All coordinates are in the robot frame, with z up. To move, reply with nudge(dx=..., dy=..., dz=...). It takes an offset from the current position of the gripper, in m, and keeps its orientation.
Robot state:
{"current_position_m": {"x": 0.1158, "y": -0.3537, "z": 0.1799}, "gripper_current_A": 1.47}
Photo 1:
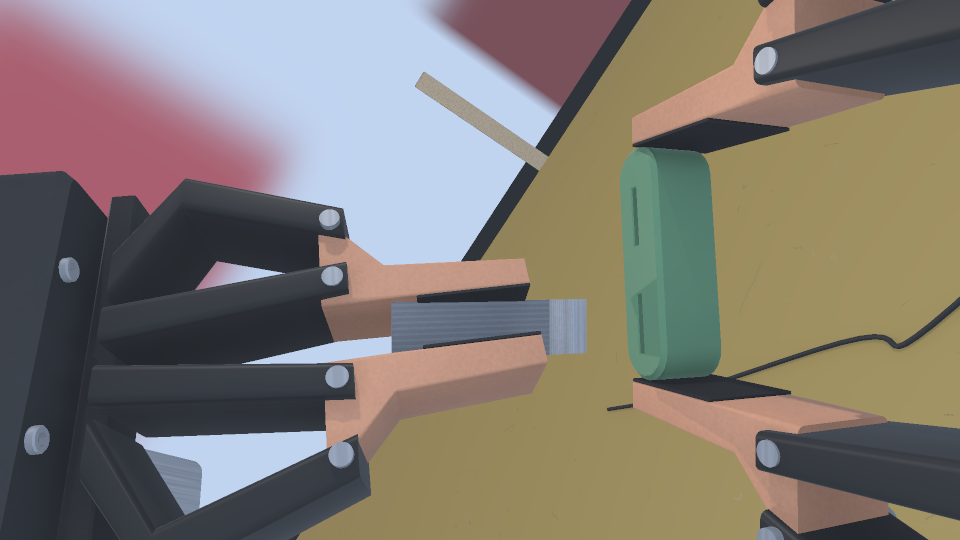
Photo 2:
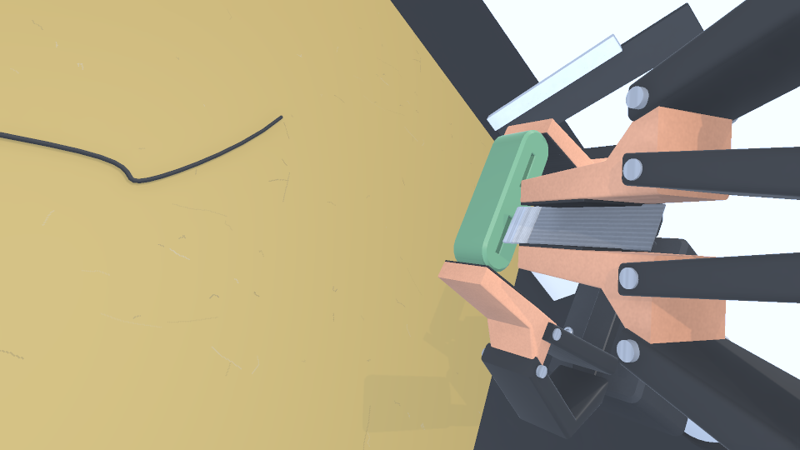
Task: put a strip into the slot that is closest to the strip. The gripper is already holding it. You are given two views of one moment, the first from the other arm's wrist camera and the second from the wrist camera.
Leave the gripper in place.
nudge(dx=0.0000, dy=0.0000, dz=0.0000)
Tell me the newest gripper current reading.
1.47 A
